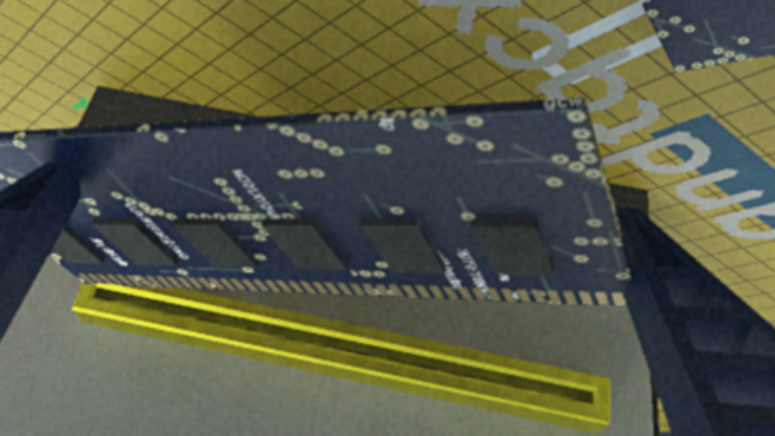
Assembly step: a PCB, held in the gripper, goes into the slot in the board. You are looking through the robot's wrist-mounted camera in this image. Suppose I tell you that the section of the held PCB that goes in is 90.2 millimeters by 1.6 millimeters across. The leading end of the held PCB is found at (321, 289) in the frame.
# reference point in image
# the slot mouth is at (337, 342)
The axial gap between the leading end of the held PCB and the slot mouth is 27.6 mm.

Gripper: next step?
Tilt the PCB's tail end 23° right and 6° to the near side, pivoting on its leading end. Shift the PCB 3.0 mm right and 1.0 mm to the far side. Then slide it straight in.
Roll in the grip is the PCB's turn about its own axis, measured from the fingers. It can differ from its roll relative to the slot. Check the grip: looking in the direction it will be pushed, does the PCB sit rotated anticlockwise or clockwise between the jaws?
It sits rotated clockwise between the jaws.
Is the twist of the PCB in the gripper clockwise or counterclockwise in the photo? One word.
clockwise
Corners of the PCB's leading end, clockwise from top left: (99, 275), (620, 295), (620, 307), (95, 284)
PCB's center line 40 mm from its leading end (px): (189, 133)
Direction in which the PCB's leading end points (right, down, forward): [0.35, 0.67, 0.65]
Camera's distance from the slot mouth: 15.1 cm
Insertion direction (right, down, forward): [-0.05, 0.63, 0.77]
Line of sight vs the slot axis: 17°
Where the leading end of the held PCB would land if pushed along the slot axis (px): (320, 347)
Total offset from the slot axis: 3.1 mm
